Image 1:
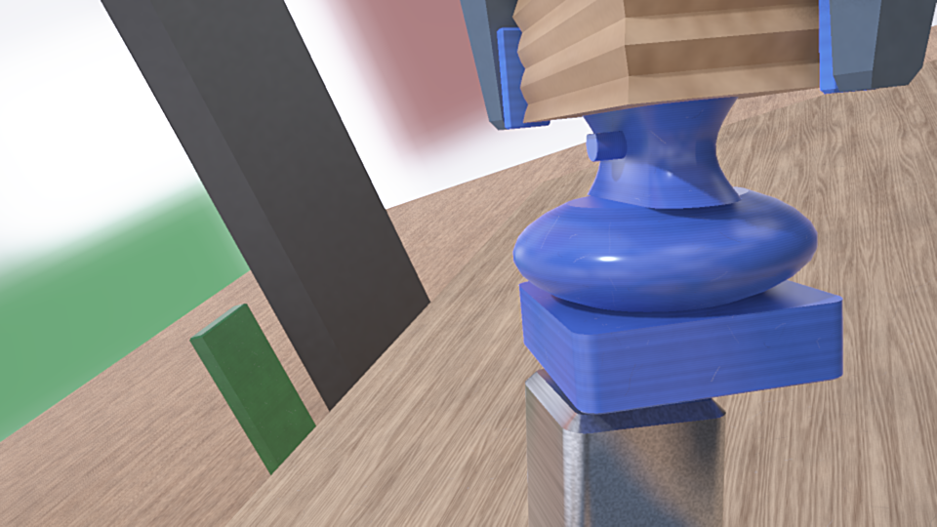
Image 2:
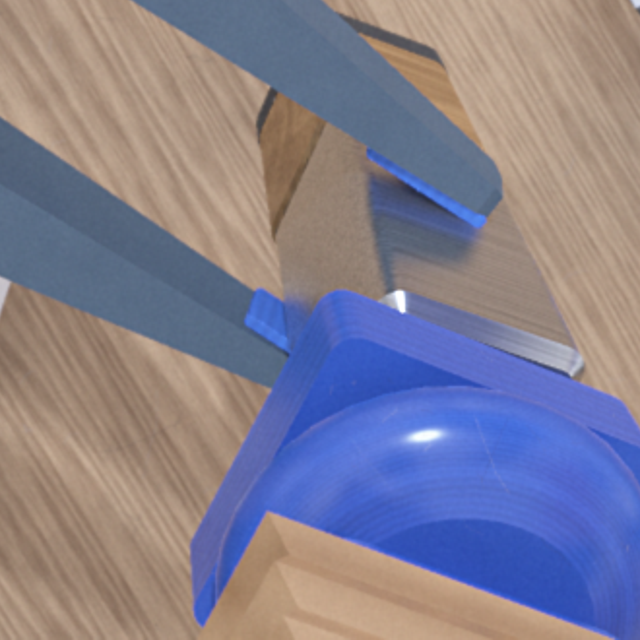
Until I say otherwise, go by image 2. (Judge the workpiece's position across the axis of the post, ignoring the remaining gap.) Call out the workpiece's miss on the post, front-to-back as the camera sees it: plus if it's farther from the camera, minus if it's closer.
+3.2 mm

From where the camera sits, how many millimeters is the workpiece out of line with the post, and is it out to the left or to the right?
6.0 mm, to the left

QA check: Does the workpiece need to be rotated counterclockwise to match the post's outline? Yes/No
Yes

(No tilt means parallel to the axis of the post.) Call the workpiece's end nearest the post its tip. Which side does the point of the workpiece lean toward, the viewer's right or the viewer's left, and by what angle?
The viewer's left, 3°

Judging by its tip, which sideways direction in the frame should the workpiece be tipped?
Right

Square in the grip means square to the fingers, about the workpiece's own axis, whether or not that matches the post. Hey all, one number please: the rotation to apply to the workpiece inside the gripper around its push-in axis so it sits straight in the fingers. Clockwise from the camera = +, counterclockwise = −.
-25°

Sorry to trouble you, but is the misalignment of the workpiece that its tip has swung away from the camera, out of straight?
Yes

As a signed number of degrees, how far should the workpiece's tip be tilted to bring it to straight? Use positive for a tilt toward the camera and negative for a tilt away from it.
+2°
